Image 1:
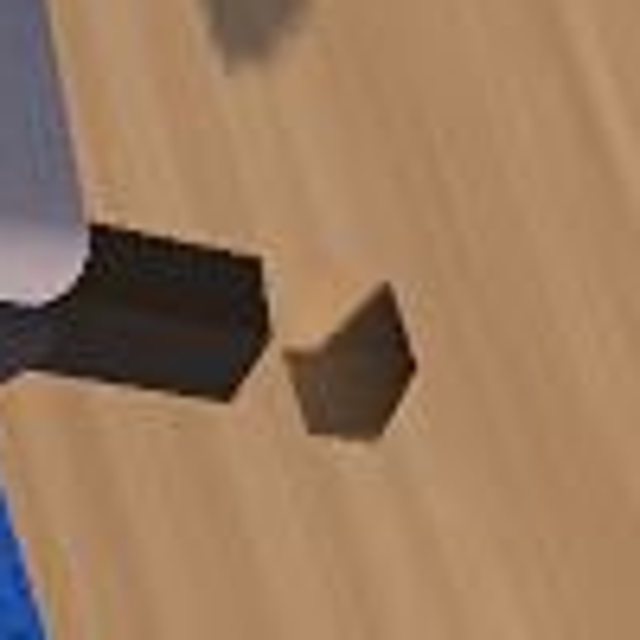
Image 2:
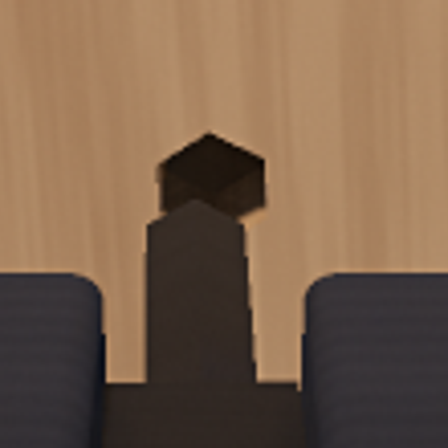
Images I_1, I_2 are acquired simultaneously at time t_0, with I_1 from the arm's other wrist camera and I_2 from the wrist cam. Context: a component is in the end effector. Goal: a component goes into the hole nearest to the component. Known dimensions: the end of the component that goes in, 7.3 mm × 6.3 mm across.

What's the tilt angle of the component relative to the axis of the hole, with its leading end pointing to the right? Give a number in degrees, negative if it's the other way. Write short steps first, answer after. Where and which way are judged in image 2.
Leading end at (195, 250)
20 mm back along its center line: (200, 410)
If it were straight, that would be at (192, 364)
The difference has a component of 8.1 px to the right
At about 18.06 px/mm, that's 8.1 / 18.06 = 0.4 mm
Its rear end leans asin(0.4 / 20) = 1° that way, so its leading end points to the left
=> -1
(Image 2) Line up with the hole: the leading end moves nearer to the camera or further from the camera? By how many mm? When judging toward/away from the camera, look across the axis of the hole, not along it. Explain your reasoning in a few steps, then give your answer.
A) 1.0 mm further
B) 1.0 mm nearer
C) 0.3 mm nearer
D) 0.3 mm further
Image 2: leading end at (195, 250), hole at (212, 191)
Image 1: leading end at (218, 324), hole at (348, 358)
Let g be the gap along the axis, d the offset away from image 2's camera, and s the offset to the right in image 2
s ≈ -1.1 mm
In image 2 it looks 3.7 mm out along the axis: 0.29 g + 0.96 d + 0.01 s = 3.7
In image 1 it looks 5.7 mm out along the axis: 0.66 g + 0.26 d + 0.7 s = 5.7
Solving: g = 9.4 mm, d = 1.0 mm
=> B
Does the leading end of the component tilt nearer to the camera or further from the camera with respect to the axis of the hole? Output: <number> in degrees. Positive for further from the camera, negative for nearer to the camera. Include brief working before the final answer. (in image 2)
Leading end at (195, 250)
20 mm back along its center line: (200, 410)
If it were straight, that would be at (192, 364)
The difference has a component of 47.8 px further from the camera
At about 16.72 px/mm, that's 47.8 / 16.72 = 2.9 mm
Its rear end leans asin(2.9 / 20) = 8° that way, so its leading end points nearer to the camera
=> -8
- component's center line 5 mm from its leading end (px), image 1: (131, 307)
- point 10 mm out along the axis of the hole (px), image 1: (195, 358)
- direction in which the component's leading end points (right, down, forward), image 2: [-0.02, -0.43, 0.90]
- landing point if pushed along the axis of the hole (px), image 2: (196, 207)
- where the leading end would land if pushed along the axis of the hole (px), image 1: (358, 326)
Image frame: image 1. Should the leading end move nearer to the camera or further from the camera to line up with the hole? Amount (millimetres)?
0.6 mm further
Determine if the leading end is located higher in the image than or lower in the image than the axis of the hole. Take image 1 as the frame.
higher
